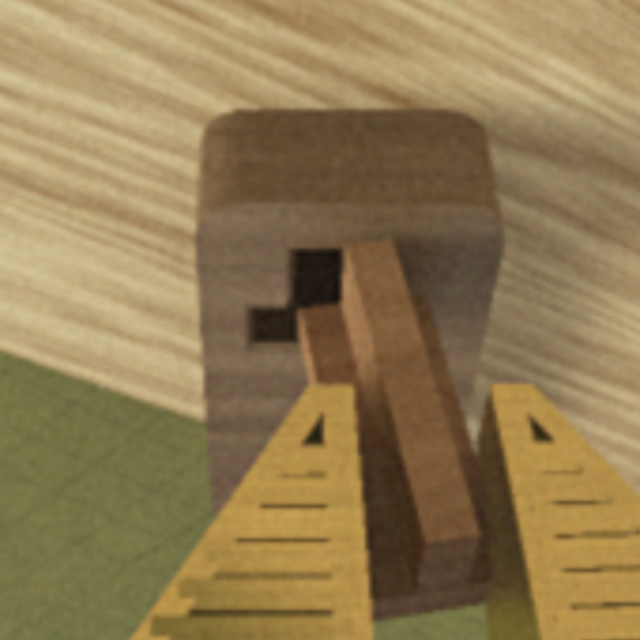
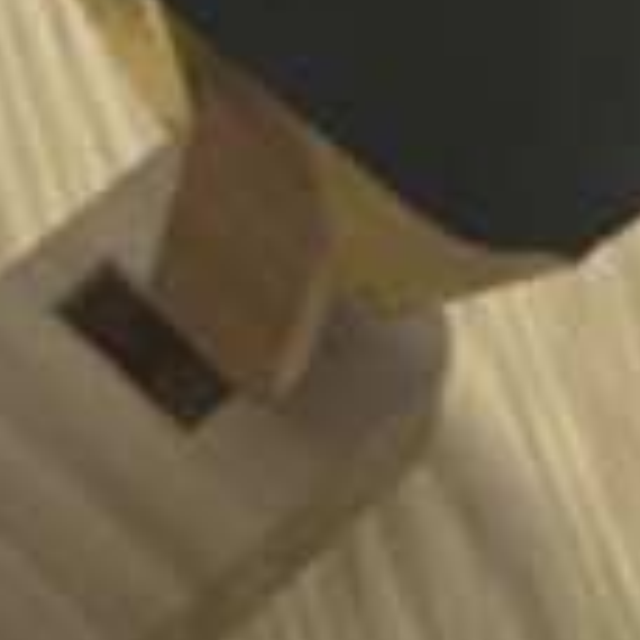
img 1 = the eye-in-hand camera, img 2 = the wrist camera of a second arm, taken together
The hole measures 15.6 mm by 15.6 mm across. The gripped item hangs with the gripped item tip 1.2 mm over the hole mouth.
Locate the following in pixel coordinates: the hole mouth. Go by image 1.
(325, 302)
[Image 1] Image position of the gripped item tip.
(364, 286)
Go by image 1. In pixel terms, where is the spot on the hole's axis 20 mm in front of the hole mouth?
(331, 458)
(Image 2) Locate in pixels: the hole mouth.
(191, 310)
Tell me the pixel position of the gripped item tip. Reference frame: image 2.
(260, 304)
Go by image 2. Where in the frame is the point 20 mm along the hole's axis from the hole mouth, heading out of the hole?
(196, 175)
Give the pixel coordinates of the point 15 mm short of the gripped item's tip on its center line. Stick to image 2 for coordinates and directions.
(291, 220)
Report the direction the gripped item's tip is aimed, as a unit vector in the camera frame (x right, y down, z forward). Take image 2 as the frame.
[-0.15, 0.52, 0.84]
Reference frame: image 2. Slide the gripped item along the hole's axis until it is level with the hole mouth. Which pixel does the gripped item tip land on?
(260, 311)
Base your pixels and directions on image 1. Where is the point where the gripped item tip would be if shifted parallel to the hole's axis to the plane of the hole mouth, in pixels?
(364, 278)
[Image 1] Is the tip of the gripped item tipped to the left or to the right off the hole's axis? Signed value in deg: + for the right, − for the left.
-8.9
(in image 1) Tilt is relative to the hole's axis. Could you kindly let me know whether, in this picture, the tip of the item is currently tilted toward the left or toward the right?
The tip is tilted toward the left.
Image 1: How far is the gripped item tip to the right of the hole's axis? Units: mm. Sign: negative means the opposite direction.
4
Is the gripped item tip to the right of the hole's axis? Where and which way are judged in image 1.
yes
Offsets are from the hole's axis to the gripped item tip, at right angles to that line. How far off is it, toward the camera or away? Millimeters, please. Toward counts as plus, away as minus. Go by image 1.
+4 mm
